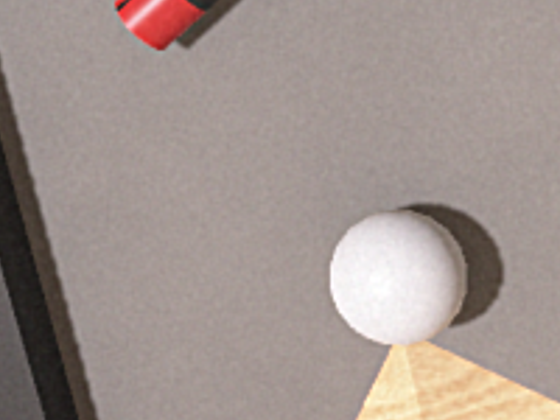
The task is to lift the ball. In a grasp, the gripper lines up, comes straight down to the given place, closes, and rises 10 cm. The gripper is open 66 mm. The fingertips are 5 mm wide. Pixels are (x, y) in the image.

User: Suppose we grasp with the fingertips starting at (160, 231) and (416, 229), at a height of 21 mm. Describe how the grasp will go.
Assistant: A finger hits the ball on the way in.
